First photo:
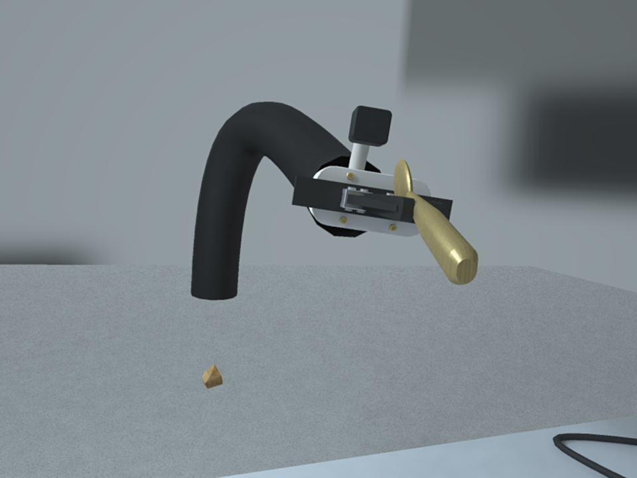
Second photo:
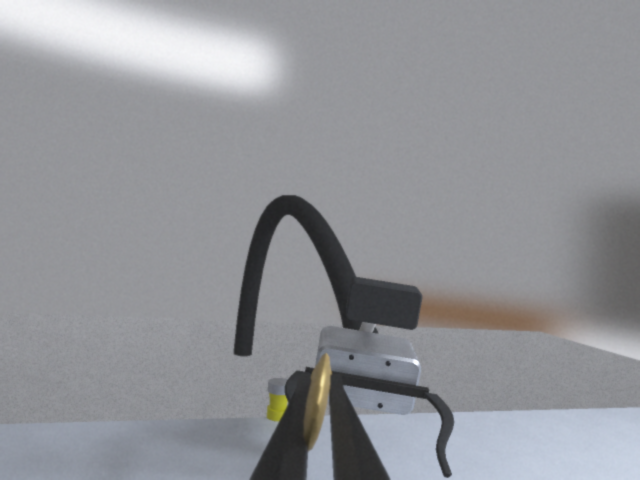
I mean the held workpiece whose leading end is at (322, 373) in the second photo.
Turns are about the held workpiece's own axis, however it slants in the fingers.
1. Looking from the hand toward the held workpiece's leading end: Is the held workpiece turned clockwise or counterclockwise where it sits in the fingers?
clockwise
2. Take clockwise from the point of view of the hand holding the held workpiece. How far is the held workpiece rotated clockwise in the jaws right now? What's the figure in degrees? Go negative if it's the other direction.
11
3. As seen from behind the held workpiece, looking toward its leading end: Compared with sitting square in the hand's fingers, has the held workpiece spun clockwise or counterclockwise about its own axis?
clockwise
